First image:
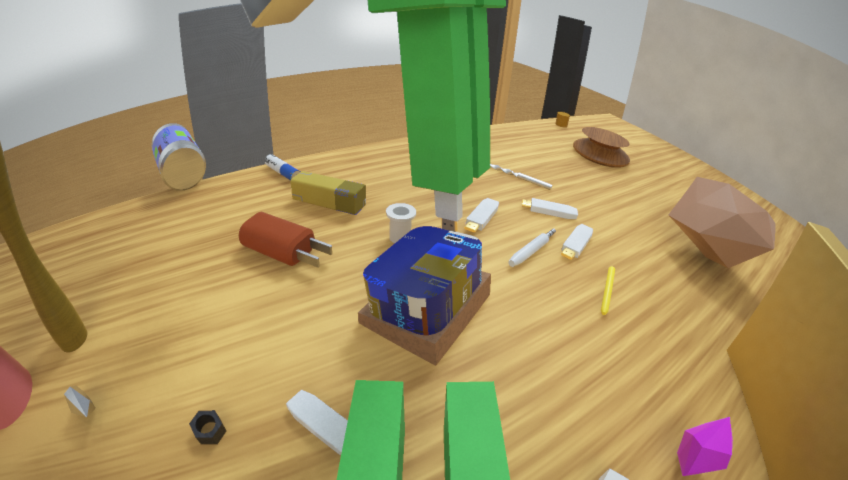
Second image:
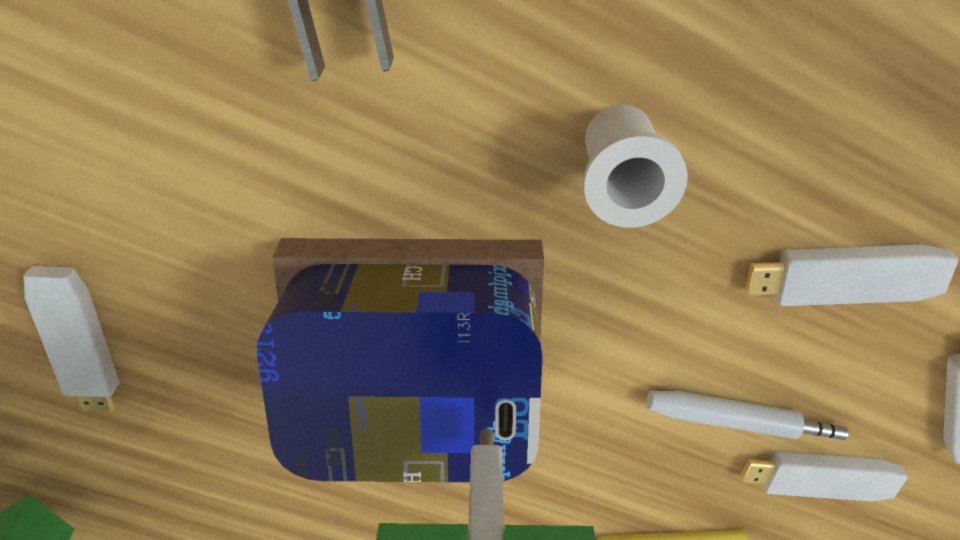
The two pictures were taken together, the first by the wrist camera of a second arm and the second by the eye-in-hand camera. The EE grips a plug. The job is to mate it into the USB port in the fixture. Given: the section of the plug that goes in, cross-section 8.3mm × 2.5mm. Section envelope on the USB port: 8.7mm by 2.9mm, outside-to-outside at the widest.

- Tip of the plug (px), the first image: x=449, y=229
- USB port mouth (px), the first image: x=453, y=238
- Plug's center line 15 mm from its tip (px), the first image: x=448, y=201
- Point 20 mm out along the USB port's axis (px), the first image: x=452, y=203
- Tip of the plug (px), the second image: x=486, y=445
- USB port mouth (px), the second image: x=505, y=420
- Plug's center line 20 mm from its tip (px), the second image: x=486, y=523
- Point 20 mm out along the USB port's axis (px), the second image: x=508, y=491
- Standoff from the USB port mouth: 0.0074 m
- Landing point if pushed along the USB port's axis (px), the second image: x=486, y=421
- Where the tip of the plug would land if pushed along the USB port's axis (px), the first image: x=450, y=242

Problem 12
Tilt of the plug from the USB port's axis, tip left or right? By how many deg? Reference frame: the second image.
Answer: 0°

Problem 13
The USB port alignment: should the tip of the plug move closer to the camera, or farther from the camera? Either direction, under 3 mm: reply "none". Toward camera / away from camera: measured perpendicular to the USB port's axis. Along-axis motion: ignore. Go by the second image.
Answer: none
